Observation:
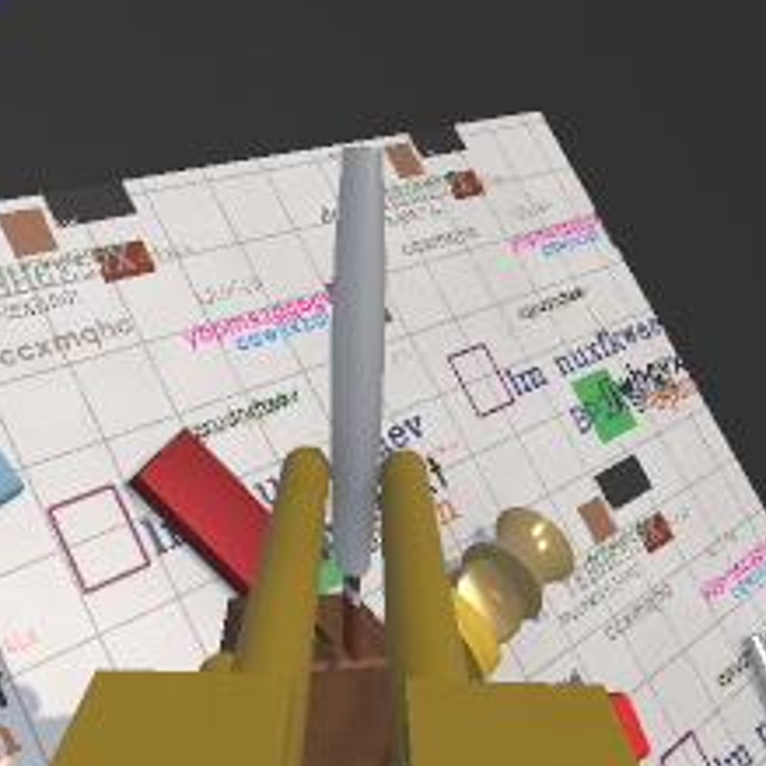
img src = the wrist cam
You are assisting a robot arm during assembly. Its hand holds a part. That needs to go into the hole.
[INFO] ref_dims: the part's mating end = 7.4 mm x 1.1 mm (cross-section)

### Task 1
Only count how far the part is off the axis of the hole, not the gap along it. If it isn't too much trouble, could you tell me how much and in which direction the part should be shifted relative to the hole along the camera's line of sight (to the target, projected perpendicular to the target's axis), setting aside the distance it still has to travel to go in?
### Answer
9.8 mm away from the camera
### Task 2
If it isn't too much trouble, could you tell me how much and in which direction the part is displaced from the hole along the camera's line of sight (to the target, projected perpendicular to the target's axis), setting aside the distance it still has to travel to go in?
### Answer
9.8 mm toward the camera
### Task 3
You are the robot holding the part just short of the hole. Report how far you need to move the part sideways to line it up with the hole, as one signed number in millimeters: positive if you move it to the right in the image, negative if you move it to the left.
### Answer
-5.9 mm
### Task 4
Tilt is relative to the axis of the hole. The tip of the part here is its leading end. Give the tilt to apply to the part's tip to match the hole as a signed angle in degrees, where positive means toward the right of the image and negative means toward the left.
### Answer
-10°
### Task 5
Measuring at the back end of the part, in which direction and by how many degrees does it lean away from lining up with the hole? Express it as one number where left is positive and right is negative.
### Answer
+10°
